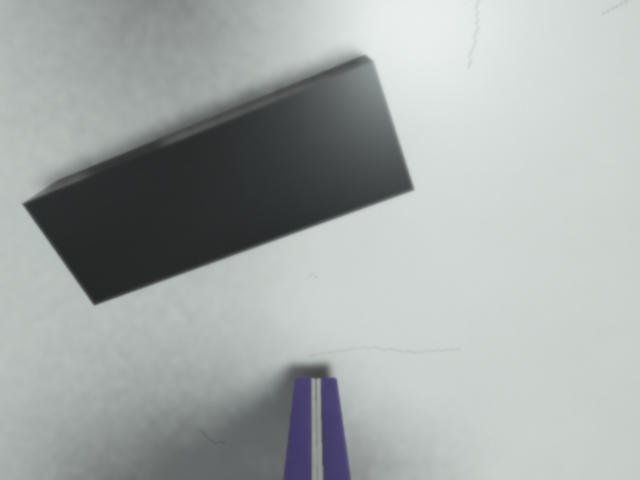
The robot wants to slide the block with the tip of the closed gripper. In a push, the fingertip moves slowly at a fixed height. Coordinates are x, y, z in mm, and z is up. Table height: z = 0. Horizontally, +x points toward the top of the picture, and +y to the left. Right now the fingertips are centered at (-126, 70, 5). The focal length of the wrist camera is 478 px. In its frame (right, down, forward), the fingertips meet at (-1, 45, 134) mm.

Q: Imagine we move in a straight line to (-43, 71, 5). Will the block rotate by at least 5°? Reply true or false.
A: true
